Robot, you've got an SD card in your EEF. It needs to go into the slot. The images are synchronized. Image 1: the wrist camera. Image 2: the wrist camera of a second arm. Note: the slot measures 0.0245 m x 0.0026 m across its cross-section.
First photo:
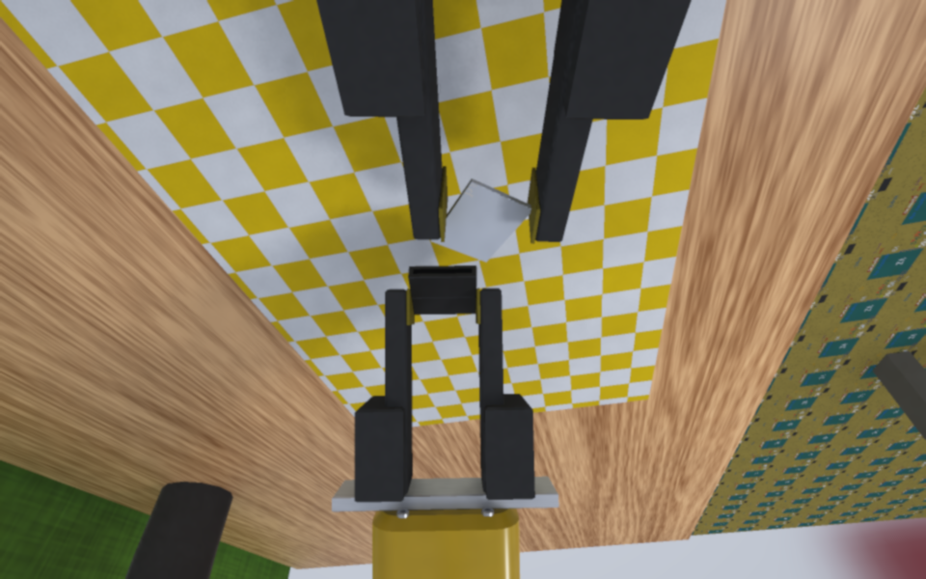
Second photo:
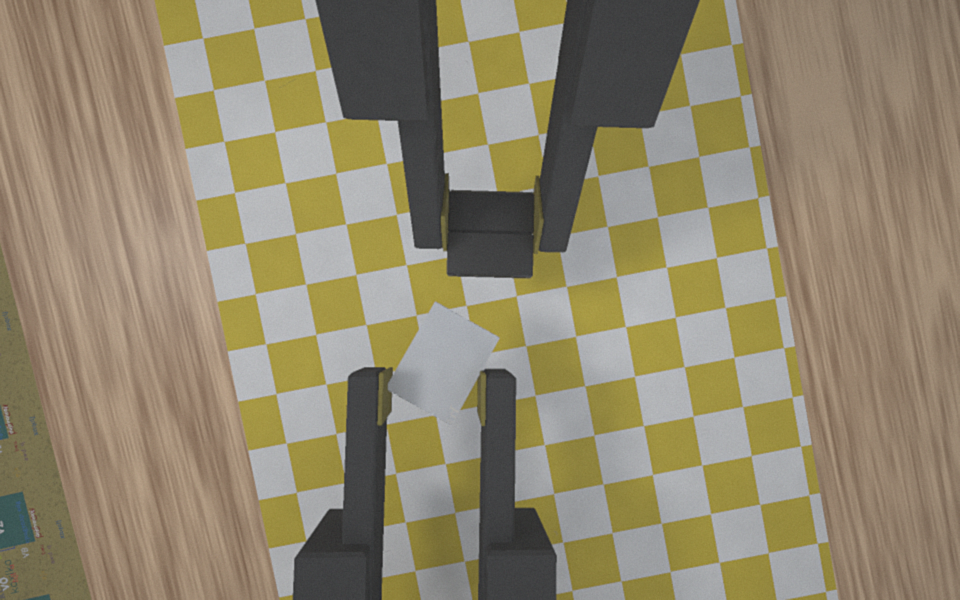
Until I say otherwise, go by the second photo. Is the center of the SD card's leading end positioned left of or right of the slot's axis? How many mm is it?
6.9 mm left

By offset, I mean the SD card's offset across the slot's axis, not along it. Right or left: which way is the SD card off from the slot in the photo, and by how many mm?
Left, 6.9 mm

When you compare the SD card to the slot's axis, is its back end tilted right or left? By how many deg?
28° left

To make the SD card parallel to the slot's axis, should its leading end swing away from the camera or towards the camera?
Towards

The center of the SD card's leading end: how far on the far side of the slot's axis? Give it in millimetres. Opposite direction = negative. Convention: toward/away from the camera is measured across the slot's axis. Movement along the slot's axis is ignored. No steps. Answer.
-1.8
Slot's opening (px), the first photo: [442, 271]
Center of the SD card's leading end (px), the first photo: [459, 250]
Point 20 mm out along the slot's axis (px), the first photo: [440, 237]
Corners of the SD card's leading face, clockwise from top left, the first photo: [430, 237], [486, 258], [486, 262], [430, 241]
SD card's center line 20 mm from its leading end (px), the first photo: [485, 217]
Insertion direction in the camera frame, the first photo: [0.00, 0.60, 0.80]
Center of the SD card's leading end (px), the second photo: [467, 319]
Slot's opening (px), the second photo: [489, 276]
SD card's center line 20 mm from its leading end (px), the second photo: [437, 373]
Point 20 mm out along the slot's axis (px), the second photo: [487, 336]
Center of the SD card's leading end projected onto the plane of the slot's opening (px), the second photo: [468, 275]
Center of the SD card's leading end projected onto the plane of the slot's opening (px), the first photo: [459, 274]
